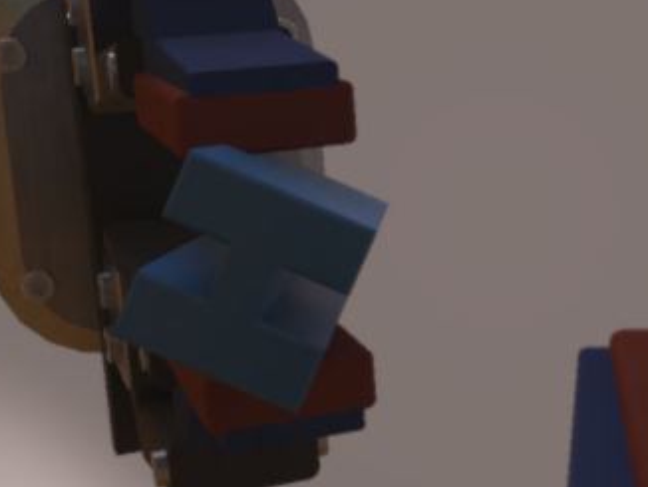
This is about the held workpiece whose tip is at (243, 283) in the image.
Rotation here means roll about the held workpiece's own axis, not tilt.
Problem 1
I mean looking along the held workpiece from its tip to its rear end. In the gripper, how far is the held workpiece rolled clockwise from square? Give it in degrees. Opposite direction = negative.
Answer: 27
